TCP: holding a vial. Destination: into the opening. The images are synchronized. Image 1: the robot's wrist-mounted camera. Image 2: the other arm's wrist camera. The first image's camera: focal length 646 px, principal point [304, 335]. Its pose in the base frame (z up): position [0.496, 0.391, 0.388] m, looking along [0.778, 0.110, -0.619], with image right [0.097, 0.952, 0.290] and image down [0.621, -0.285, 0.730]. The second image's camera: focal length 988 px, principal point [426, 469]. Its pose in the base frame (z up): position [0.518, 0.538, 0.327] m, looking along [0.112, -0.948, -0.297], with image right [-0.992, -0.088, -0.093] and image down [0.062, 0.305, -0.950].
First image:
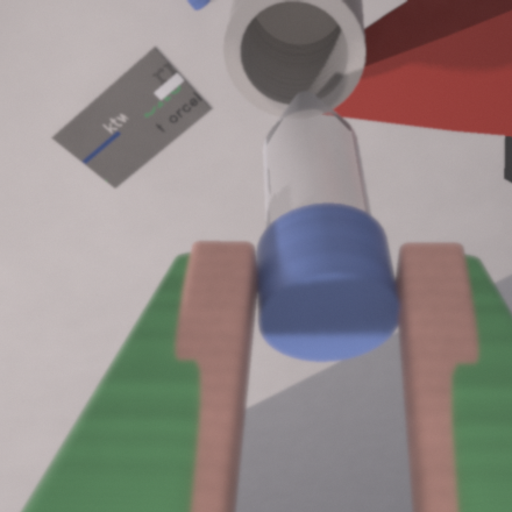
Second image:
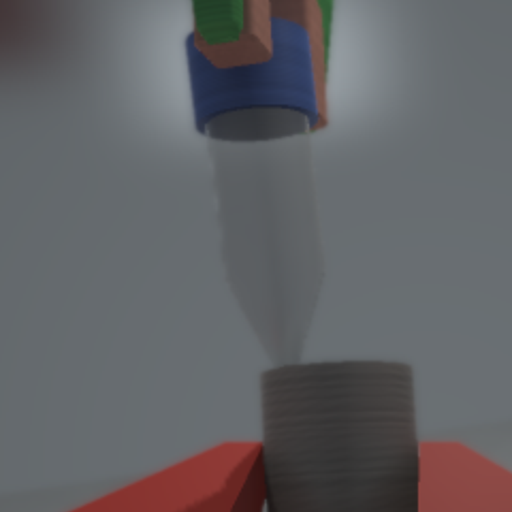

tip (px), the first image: [305, 100]
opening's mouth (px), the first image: [294, 56]
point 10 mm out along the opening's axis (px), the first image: [291, 95]
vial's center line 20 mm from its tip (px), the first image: [315, 190]
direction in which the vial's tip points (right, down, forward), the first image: [-0.07, -0.80, 0.59]
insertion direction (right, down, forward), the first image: [0.03, -0.78, 0.62]
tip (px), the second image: [286, 365]
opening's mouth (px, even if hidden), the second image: [336, 371]
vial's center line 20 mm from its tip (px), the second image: [267, 212]
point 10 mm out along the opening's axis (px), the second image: [332, 296]
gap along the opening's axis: 1.1 mm
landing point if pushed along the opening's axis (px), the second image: [287, 374]
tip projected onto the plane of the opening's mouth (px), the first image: [305, 96]
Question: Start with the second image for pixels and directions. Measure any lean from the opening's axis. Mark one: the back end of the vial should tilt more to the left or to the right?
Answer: right
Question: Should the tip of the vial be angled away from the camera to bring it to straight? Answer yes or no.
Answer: no
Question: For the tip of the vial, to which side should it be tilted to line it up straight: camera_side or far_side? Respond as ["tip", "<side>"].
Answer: ["tip", "camera_side"]
